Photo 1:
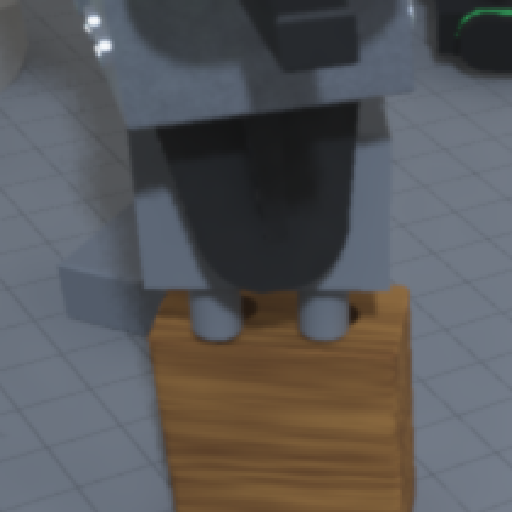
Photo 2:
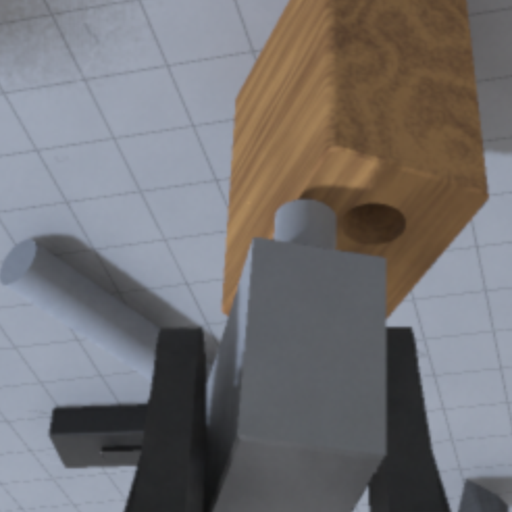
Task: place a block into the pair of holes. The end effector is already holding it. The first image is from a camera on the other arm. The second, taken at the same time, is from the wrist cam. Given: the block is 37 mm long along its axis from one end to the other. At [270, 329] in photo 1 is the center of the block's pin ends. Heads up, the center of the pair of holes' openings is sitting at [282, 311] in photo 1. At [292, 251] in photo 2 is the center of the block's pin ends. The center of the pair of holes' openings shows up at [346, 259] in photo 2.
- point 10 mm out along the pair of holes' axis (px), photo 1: [277, 255]
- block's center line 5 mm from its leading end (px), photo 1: [269, 301]
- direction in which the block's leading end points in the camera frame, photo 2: [0.06, -0.79, 0.62]
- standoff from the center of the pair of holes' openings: 1 mm
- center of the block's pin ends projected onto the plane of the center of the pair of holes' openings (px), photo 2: [292, 242]
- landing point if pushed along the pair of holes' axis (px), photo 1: [271, 337]

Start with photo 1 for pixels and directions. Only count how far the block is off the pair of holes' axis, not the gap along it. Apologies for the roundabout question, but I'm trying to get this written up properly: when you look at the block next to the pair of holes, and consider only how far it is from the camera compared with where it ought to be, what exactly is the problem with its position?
It's too close to the camera

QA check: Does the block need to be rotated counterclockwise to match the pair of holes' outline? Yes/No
No

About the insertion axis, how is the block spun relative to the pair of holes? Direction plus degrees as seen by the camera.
CCW 11°

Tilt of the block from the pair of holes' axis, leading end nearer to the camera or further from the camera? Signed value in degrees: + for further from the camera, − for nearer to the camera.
1

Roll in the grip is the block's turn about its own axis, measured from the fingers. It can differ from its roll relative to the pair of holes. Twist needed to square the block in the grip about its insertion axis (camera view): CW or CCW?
CCW

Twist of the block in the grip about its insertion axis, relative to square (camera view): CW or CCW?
CW

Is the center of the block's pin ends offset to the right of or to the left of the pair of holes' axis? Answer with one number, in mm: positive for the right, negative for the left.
-2

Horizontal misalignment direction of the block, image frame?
left

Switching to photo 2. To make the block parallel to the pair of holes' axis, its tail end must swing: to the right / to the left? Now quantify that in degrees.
2° right

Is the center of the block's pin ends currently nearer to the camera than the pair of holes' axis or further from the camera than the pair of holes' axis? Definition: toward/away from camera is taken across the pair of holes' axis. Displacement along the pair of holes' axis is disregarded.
nearer
